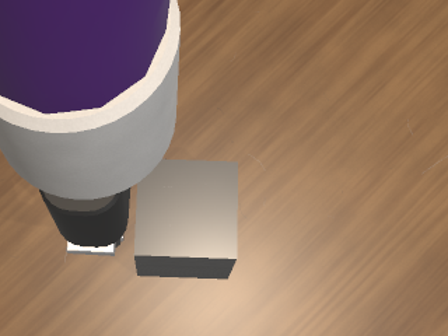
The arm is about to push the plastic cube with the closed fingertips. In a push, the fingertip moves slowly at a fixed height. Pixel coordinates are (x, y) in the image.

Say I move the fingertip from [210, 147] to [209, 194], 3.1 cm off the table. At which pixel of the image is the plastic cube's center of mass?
[185, 221]

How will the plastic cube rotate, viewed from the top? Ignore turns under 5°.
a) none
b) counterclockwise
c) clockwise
c
